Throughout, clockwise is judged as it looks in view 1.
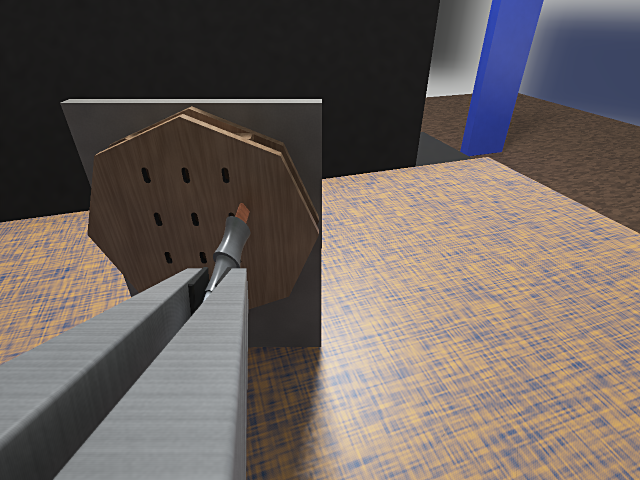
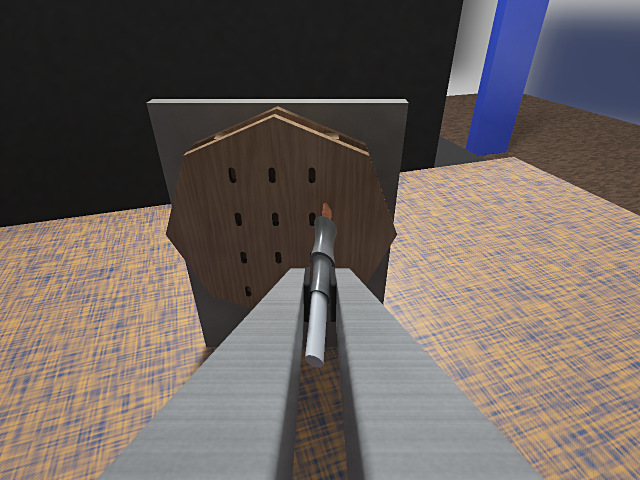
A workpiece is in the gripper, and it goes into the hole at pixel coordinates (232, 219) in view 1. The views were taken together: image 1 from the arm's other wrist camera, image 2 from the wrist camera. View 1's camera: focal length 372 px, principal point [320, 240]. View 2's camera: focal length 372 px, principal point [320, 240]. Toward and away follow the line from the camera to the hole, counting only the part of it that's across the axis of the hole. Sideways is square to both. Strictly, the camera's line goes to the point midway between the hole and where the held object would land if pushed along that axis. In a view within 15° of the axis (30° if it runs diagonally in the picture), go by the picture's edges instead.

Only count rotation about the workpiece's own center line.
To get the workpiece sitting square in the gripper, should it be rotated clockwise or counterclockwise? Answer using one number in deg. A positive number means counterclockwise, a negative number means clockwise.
-27

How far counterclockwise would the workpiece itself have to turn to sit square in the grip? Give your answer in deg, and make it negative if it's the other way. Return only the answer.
-27

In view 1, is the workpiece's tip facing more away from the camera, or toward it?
Away
